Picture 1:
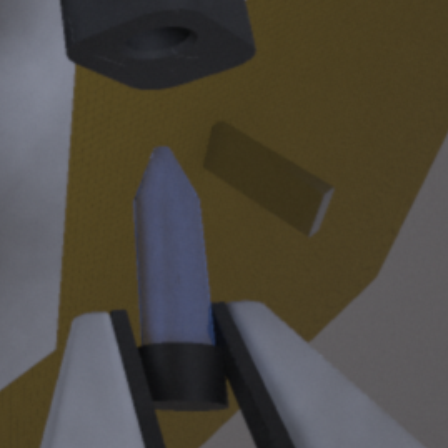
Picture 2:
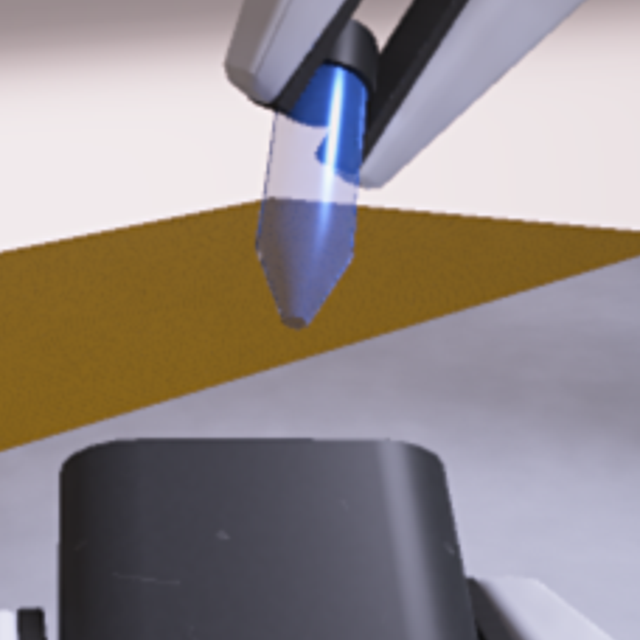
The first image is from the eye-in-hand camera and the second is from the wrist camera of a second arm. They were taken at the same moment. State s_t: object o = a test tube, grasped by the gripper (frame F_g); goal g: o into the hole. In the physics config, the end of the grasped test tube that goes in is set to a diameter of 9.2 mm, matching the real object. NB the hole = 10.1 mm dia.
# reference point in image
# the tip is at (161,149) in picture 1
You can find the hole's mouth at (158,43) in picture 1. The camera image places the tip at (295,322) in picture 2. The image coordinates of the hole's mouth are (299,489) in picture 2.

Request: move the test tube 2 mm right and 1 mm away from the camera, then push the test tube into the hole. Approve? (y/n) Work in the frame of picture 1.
No. Tilt the test tube's back end 4 degrees right and 11 degrees away from the camera, pivoting on its tip. Then make that move, and push it straight in.
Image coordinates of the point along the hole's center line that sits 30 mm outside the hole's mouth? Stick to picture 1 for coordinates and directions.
(191,233)
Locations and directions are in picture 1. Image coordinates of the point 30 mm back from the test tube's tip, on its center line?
(179,361)
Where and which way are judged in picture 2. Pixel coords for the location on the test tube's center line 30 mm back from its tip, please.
(322,85)
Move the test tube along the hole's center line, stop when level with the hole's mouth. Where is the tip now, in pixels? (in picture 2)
(316,496)
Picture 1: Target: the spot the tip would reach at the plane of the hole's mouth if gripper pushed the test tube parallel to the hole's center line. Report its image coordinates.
(144,44)
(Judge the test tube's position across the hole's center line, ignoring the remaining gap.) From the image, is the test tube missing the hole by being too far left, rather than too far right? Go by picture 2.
No
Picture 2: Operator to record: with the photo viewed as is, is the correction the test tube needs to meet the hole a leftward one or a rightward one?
Leftward
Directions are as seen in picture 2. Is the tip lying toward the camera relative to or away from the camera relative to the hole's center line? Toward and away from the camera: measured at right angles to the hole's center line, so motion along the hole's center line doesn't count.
Away
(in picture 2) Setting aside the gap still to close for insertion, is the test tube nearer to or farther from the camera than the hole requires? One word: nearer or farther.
farther
